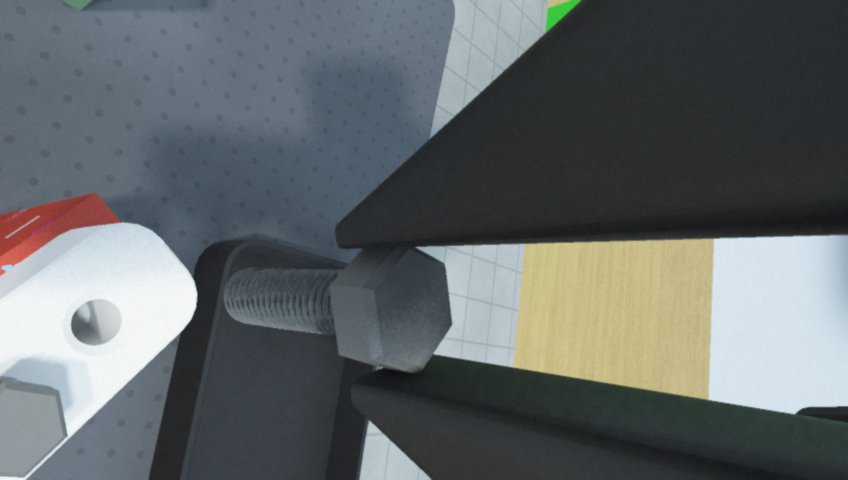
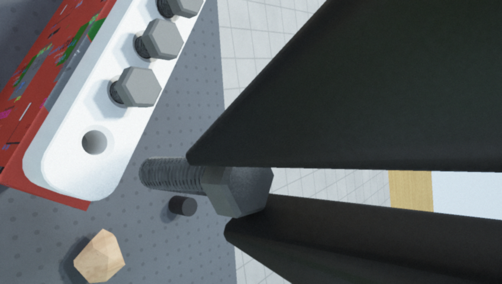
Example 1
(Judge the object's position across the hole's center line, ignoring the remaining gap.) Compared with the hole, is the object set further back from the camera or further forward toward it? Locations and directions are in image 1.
Further back

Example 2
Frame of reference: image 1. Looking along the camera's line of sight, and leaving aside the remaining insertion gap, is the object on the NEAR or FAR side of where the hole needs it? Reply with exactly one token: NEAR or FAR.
FAR

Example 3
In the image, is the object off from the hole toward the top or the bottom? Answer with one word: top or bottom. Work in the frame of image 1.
top

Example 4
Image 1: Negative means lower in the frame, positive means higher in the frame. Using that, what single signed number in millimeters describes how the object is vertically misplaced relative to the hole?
+7.1 mm
